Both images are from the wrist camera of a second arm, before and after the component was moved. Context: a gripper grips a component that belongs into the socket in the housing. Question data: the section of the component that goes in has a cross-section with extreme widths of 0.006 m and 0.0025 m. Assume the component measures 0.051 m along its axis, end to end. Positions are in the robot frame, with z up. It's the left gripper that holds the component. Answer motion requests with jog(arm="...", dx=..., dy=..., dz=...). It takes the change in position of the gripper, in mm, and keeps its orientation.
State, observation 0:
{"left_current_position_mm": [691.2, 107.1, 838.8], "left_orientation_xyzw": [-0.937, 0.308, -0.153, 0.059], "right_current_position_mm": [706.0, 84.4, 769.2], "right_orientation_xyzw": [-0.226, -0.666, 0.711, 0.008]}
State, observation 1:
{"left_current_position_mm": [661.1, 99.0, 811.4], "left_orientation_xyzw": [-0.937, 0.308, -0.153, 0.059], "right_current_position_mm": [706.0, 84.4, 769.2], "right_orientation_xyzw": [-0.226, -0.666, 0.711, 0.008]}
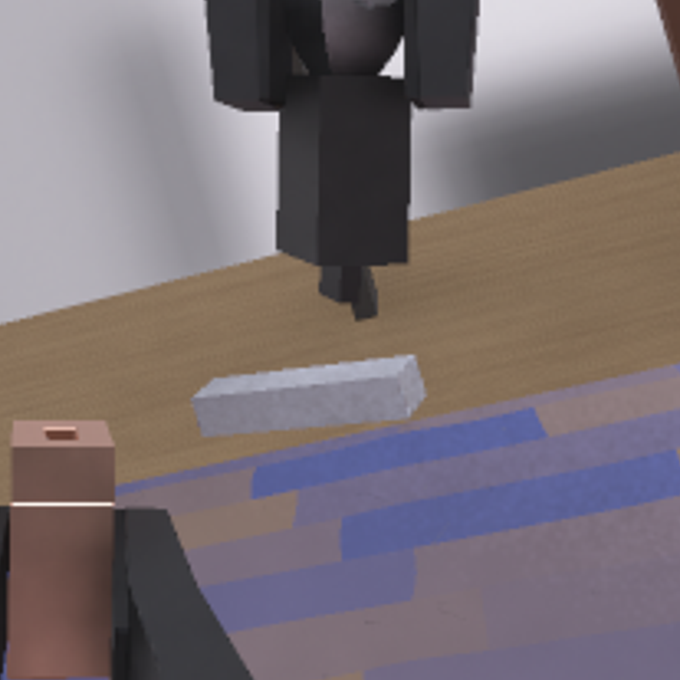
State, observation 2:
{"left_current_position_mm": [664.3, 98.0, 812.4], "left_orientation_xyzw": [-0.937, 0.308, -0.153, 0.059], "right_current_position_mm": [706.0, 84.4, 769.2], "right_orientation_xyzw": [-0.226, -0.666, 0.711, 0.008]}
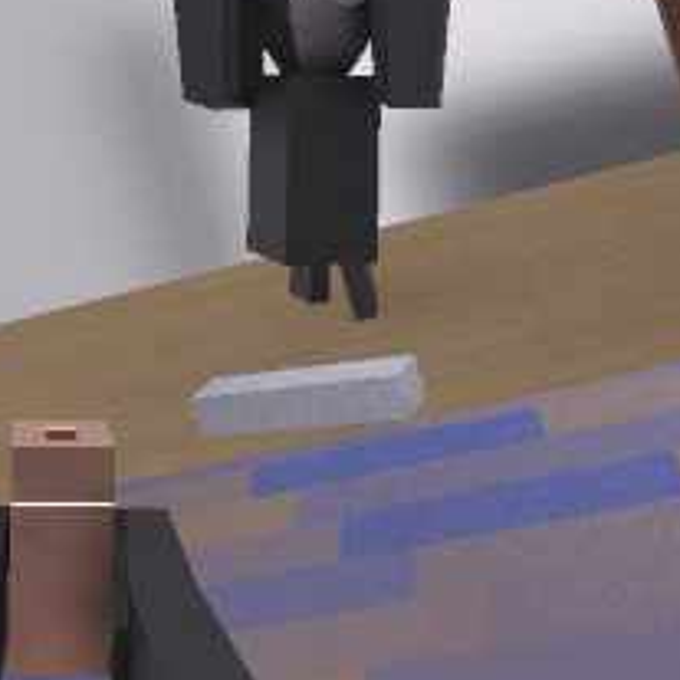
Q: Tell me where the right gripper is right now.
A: [706.0, 84.4, 769.2]

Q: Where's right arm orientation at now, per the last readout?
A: [-0.226, -0.666, 0.711, 0.008]
